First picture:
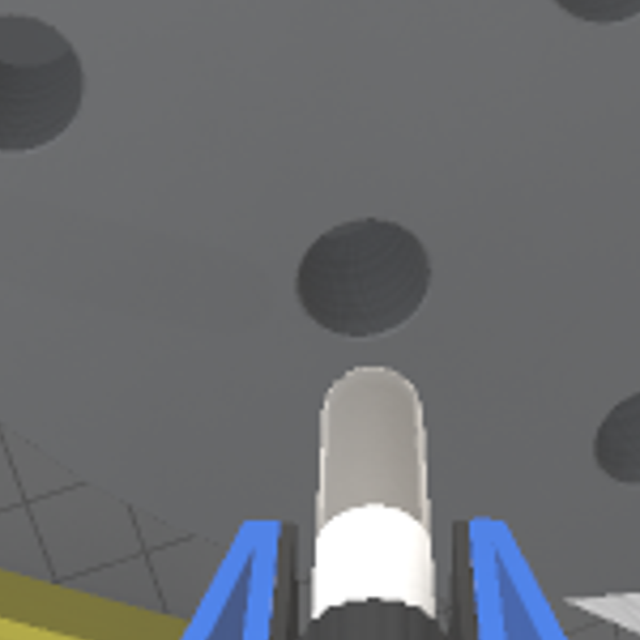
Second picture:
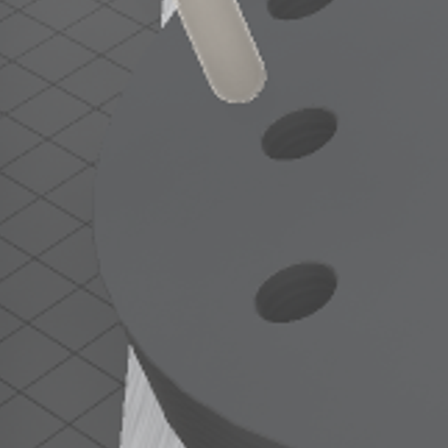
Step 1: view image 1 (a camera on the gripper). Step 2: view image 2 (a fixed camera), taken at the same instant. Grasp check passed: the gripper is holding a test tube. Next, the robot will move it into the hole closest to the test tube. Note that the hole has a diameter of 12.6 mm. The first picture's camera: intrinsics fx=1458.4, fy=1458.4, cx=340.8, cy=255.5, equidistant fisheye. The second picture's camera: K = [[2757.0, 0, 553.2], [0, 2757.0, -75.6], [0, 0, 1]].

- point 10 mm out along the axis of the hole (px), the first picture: (381, 336)
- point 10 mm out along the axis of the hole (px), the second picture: (278, 83)

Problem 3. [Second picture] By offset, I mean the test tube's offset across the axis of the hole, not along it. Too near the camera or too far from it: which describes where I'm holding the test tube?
Too near the camera.
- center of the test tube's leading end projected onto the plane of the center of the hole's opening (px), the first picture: (355, 330)

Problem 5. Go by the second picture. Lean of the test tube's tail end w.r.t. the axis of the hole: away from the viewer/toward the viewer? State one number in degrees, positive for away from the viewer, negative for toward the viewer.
+9
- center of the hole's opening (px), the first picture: (365, 281)
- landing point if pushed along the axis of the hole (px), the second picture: (268, 149)
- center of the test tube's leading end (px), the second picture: (247, 98)
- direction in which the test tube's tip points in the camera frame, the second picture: [0.32, 0.86, 0.41]
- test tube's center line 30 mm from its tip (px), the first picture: (373, 605)
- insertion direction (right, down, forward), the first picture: [-0.14, -0.48, 0.87]
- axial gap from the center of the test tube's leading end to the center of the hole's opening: 10.5 mm
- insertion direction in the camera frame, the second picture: [0.26, 0.80, 0.54]
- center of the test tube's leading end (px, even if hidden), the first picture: (372, 390)
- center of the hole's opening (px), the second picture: (298, 132)

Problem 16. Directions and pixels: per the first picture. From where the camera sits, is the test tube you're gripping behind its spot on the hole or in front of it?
Behind

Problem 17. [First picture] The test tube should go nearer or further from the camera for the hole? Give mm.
Nearer, 5.0 mm.
